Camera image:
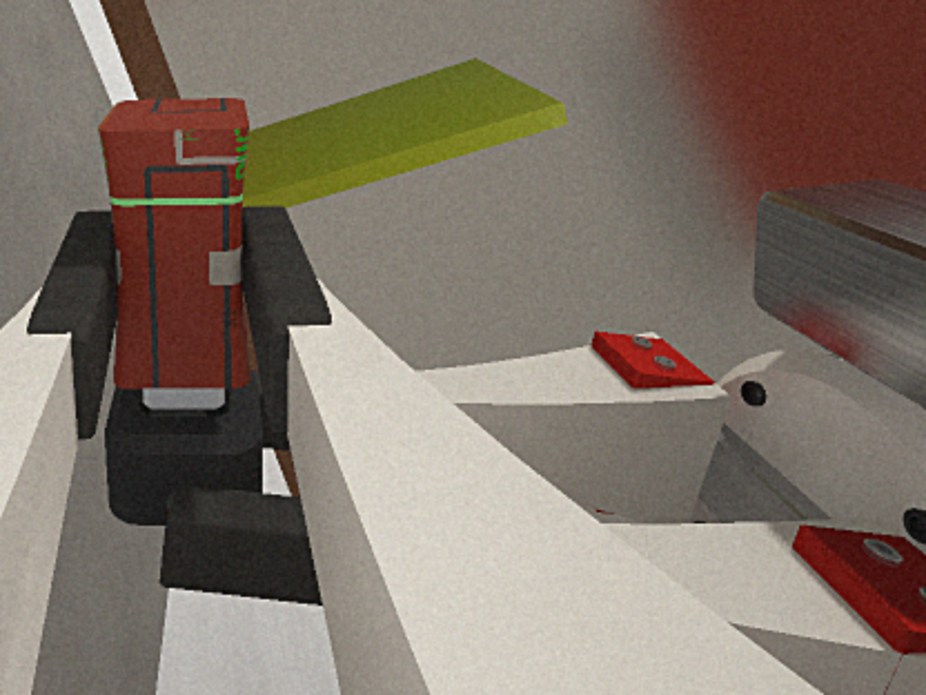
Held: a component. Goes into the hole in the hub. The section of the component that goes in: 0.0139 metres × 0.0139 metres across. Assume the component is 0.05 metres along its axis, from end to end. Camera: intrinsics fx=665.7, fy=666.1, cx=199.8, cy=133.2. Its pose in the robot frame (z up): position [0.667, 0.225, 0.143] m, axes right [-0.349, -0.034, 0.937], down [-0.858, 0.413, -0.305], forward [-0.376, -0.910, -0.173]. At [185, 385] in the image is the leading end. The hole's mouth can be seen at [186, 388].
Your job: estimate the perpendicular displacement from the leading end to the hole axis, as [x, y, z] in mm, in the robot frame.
[-0.6, -3.6, -0.4]
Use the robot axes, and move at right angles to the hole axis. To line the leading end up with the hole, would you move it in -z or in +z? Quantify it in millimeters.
0.4 mm -z
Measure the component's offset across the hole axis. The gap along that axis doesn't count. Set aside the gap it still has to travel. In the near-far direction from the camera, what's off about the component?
It's too near the camera.
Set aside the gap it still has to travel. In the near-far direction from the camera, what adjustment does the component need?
Move it farther from the camera.
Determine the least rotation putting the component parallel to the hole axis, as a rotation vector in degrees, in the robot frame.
[0, 0, 0]
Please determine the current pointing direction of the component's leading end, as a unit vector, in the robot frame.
[-0.93, 0.19, -0.32]
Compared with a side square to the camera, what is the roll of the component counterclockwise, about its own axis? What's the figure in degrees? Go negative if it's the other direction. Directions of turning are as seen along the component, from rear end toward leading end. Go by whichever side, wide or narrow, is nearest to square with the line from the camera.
-4
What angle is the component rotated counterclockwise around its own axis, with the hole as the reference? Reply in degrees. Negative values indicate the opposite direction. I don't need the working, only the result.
0
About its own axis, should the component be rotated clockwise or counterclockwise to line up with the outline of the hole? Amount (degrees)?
0°
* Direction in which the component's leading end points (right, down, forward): [0.02, 0.97, 0.23]
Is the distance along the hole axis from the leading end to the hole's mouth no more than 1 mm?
No
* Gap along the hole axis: 3.1 mm
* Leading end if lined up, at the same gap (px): [186, 373]
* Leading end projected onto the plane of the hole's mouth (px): [186, 400]
